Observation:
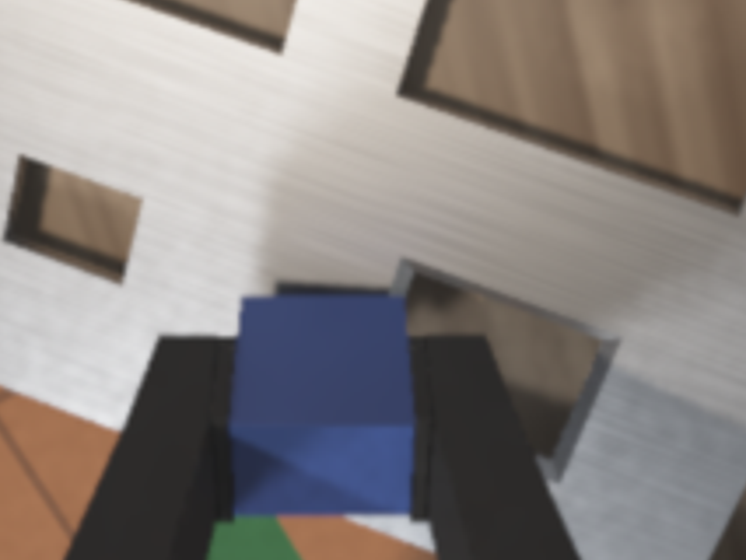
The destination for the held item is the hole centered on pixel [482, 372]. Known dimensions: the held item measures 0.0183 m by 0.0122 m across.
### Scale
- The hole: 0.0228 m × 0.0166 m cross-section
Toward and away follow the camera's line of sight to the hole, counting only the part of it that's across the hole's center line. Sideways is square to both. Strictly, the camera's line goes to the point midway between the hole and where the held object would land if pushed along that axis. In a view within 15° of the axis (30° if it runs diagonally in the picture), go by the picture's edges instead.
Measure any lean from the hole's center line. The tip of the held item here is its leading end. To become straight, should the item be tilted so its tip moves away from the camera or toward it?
It should be tilted so its tip moves away from the camera.
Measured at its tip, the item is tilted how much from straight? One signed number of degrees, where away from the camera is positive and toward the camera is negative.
-7°
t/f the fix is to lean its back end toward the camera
true
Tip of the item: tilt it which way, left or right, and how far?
17° to the right
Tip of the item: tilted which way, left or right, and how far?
17° to the left
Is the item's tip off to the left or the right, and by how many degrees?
The left, 17°
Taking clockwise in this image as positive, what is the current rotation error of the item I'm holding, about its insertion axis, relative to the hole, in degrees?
-15°
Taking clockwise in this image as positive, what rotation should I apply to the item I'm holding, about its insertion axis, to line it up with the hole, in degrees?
+15°
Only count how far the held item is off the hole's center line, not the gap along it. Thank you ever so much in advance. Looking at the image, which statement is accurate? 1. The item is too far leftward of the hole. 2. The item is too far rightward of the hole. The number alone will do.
1
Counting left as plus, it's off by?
18.3 mm
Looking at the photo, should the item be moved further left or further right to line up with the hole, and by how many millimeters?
Further right, 18.3 mm
